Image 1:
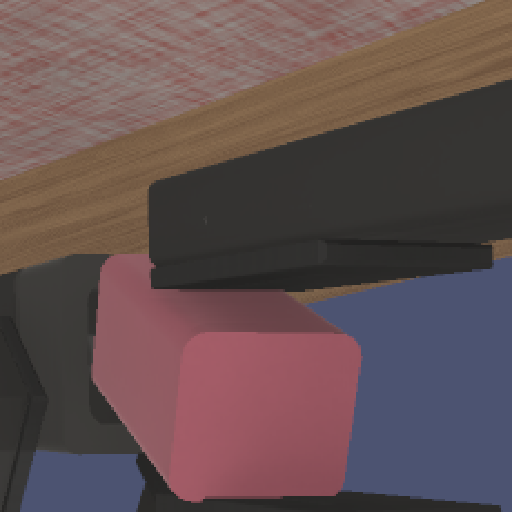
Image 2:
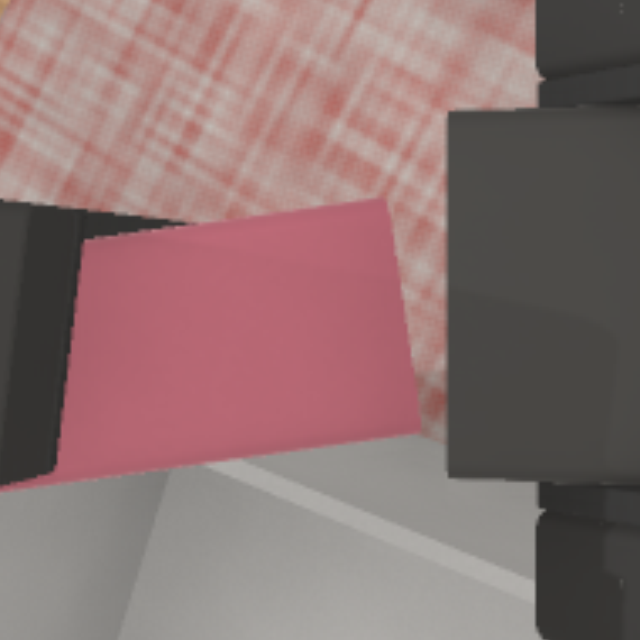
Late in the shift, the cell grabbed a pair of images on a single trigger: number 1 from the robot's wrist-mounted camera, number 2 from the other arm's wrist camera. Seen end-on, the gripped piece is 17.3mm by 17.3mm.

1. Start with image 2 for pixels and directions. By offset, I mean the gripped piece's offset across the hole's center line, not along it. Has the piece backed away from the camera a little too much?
Yes

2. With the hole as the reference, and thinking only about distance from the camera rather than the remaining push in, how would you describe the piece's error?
Further from the camera than the target

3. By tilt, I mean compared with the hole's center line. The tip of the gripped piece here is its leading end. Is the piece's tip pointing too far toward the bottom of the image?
No

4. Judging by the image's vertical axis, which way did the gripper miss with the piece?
Down

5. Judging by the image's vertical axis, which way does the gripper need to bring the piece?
Up

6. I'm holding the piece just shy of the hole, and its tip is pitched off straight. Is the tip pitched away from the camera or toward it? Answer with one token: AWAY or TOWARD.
AWAY
